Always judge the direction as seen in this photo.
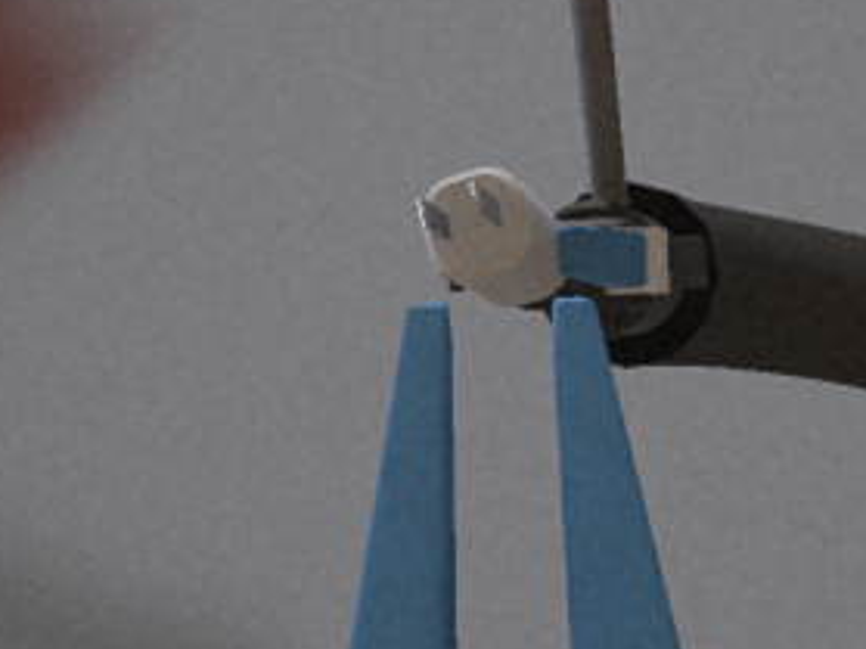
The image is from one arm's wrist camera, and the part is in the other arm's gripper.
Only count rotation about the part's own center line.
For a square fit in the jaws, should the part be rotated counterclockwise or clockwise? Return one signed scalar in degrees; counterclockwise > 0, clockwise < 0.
-14.9
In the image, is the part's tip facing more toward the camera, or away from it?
Toward
